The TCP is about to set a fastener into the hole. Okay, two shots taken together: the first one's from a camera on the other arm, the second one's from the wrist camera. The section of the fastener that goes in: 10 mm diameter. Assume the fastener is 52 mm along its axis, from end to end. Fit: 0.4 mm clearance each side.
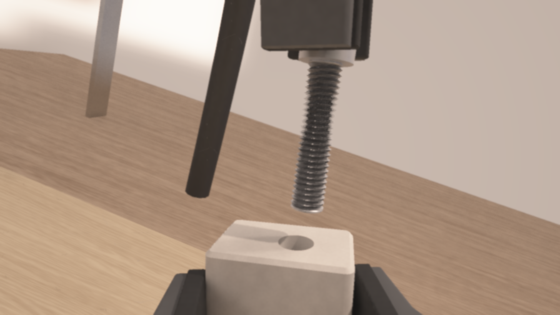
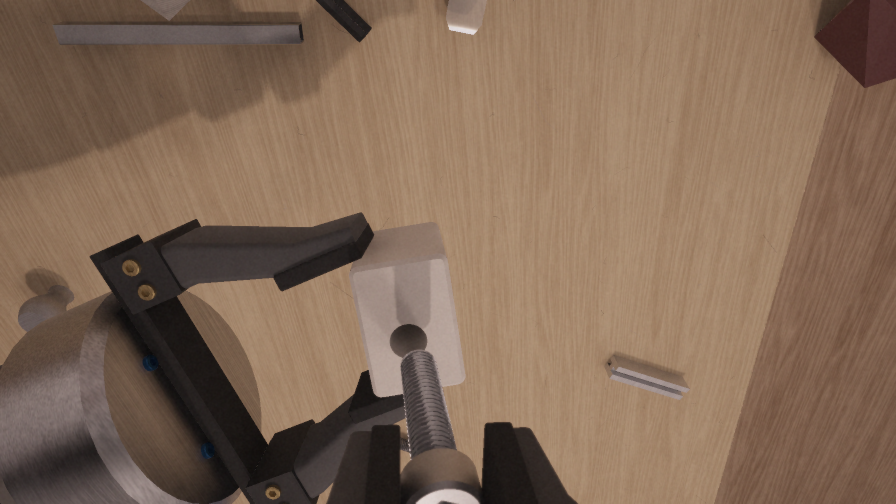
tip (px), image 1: (306, 208)
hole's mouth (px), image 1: (296, 242)
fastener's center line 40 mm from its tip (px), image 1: (324, 71)
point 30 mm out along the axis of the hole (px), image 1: (300, 142)
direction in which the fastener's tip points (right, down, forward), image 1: [-0.12, 0.98, 0.14]
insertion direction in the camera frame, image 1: [-0.03, 0.98, 0.18]
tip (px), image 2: (418, 364)
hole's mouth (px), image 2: (408, 341)
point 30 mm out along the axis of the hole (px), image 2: (409, 397)
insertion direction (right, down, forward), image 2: [-0.08, -0.27, 0.96]
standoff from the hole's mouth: 10.1 mm
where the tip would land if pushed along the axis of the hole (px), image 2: (417, 347)
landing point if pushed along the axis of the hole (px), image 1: (305, 240)
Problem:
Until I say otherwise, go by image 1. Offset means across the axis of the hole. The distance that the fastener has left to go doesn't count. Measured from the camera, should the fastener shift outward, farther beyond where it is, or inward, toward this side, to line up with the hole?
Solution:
Inward
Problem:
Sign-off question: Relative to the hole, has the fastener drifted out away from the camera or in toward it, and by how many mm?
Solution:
Out away from the camera, 1.9 mm
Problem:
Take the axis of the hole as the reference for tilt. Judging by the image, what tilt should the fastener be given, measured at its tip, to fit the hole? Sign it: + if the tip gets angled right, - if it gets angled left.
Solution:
5°
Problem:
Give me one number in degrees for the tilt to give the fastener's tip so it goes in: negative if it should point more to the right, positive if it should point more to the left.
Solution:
-5°
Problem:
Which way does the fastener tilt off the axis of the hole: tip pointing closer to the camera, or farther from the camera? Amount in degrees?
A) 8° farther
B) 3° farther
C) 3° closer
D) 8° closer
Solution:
C
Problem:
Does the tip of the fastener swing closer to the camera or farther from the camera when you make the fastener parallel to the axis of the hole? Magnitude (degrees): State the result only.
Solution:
farther, 3°
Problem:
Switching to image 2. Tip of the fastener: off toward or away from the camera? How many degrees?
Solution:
Toward, 4°
